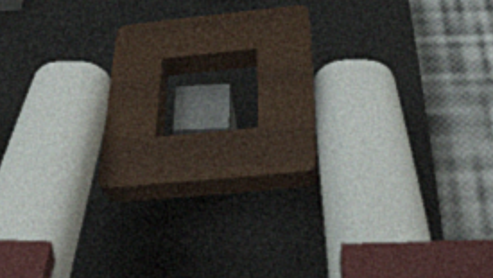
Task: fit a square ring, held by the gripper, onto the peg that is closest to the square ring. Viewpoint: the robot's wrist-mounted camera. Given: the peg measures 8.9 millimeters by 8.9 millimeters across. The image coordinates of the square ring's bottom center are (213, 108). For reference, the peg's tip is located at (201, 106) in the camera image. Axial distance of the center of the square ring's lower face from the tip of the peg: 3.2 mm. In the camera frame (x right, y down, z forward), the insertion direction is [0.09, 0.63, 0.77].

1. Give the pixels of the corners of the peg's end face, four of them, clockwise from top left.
(176, 86), (229, 83), (228, 127), (173, 129)
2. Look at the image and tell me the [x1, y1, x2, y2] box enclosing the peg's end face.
[173, 83, 229, 129]
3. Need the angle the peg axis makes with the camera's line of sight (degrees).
38
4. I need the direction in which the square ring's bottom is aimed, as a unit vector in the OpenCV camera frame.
[0.18, 0.63, 0.76]
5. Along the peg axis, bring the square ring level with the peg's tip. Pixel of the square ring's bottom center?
(215, 121)
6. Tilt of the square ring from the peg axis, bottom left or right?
right
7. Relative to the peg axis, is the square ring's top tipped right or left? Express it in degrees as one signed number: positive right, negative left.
-5
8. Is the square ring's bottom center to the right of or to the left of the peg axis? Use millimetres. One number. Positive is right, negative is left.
1.7
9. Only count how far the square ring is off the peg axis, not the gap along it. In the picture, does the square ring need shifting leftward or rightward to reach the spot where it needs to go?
It needs shifting leftward.
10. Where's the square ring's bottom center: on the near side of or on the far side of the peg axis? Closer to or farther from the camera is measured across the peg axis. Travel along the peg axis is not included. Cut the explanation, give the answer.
near side
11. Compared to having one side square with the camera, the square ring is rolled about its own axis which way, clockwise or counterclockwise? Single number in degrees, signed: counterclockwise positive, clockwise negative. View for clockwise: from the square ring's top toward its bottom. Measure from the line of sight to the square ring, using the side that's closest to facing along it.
-16
